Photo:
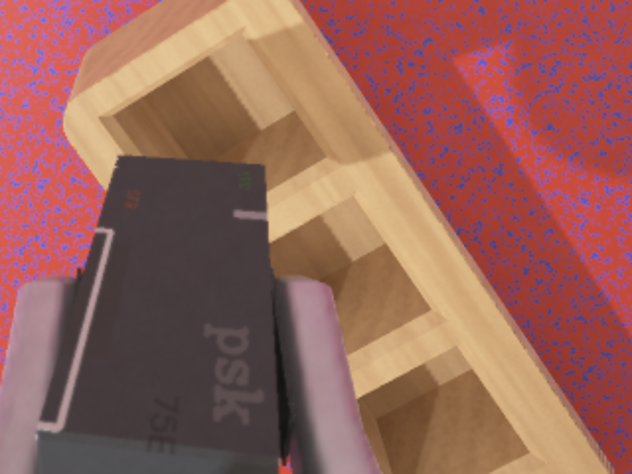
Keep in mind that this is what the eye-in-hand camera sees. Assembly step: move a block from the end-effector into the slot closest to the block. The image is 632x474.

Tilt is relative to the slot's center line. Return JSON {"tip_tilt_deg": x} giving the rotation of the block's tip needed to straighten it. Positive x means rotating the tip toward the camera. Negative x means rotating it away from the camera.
{"tip_tilt_deg": -2.6}
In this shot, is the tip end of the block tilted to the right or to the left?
It's tilted to the right.
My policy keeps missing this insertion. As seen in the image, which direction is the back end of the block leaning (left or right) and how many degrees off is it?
Left, 5.0 degrees
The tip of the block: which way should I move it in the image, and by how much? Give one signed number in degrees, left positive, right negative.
5.0°
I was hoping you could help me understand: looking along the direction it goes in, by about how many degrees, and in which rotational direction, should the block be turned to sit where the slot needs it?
34.2° counterclockwise
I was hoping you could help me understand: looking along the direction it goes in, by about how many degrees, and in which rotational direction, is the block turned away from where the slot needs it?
34.2° clockwise
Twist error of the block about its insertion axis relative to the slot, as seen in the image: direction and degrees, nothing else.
clockwise 34.2°
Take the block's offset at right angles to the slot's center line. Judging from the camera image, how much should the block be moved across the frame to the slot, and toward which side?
6 mm toward the right
